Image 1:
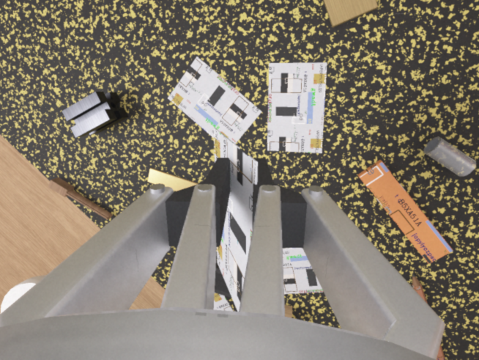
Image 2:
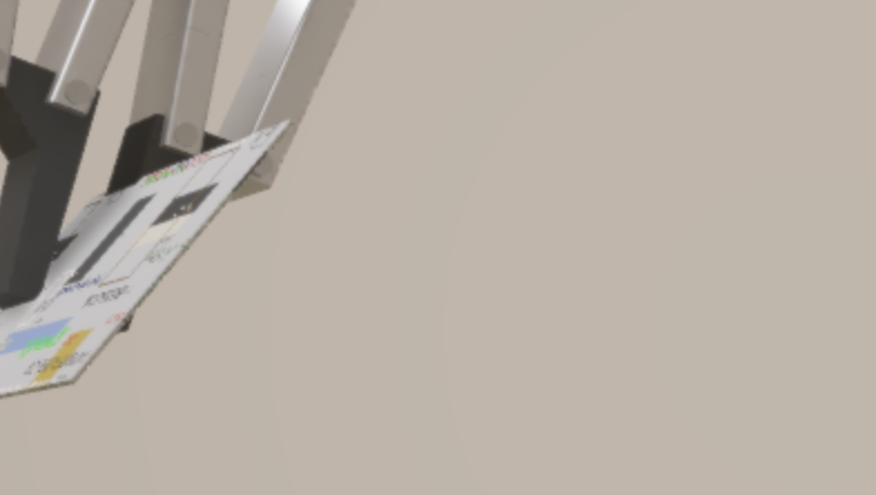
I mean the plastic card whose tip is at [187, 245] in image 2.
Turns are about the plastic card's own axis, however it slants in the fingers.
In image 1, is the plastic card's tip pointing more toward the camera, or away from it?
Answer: away

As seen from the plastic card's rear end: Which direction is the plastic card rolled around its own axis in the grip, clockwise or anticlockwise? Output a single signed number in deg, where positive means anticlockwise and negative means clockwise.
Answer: +24
